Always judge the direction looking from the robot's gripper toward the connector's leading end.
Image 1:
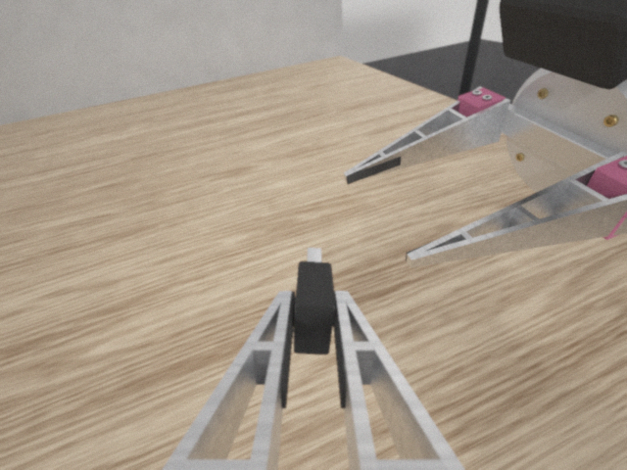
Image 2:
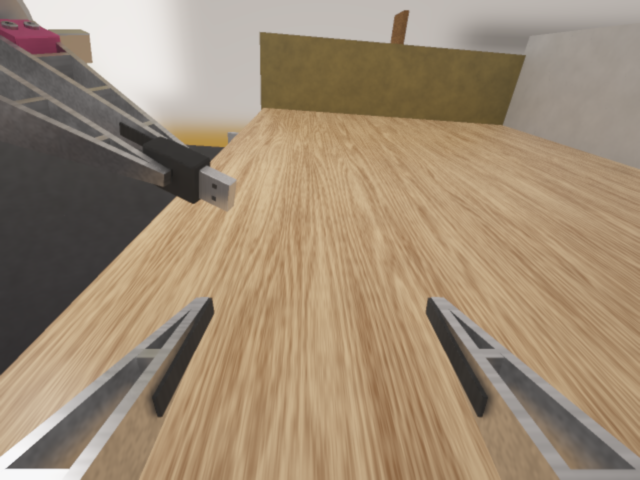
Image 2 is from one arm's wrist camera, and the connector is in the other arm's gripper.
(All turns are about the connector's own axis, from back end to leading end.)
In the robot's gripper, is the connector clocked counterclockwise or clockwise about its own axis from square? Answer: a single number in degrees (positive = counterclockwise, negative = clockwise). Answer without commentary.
-4.3
